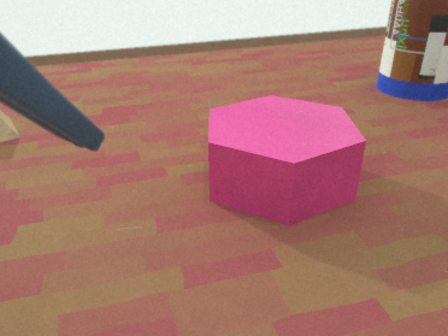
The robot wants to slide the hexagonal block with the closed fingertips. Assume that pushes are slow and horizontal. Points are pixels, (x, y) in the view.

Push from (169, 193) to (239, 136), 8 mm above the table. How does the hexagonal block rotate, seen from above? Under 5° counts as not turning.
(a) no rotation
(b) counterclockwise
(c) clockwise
c
